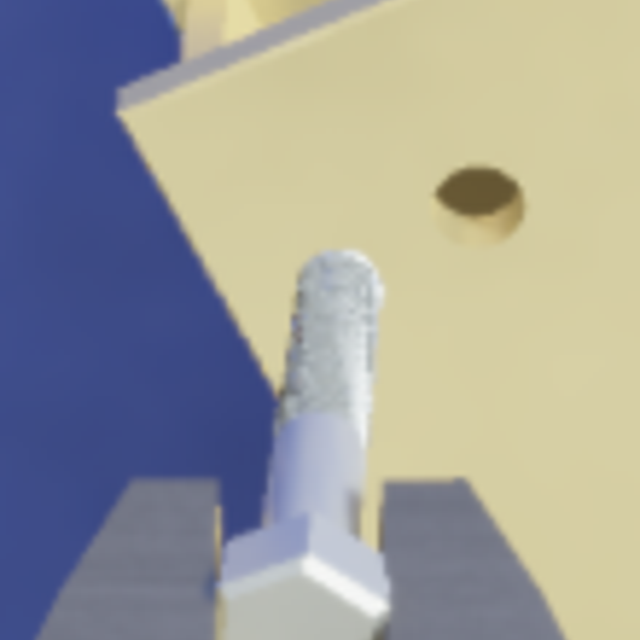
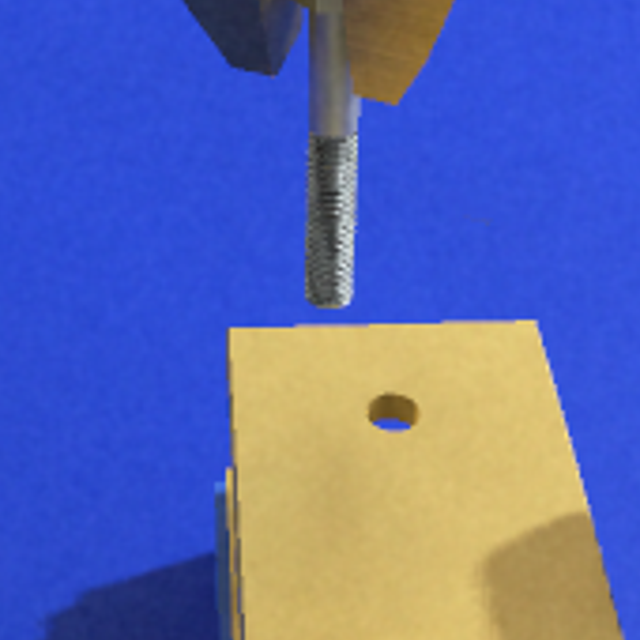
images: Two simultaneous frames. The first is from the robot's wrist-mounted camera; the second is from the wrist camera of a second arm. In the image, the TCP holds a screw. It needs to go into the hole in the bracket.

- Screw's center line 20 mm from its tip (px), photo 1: x=319, y=457

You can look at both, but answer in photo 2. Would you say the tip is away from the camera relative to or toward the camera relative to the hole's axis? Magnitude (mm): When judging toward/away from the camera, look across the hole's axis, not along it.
Away, 4 mm

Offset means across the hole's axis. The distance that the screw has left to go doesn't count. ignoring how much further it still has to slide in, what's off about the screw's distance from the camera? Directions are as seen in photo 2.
it's too far
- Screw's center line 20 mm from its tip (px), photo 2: x=333, y=121

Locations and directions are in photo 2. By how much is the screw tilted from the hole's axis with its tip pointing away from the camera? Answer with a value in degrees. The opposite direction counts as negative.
-6

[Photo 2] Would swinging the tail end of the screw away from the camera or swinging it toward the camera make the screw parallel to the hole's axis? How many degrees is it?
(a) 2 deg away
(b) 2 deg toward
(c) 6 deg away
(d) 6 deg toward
d
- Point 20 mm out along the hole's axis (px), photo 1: x=490, y=388
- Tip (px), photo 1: x=338, y=286
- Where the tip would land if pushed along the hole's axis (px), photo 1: x=340, y=184
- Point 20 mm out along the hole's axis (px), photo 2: x=407, y=262
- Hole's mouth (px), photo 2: x=393, y=412
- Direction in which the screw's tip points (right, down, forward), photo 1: [0.10, -0.48, 0.87]
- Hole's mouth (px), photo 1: x=478, y=207
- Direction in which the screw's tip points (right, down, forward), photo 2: [0.03, 0.83, 0.56]
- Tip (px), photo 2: x=328, y=297
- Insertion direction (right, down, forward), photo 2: [0.03, 0.77, 0.64]

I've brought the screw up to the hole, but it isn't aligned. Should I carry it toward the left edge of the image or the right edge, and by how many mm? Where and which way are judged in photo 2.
The right edge, 8 mm

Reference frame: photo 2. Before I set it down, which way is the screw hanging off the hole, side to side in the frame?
Left
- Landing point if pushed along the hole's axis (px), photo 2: x=323, y=382
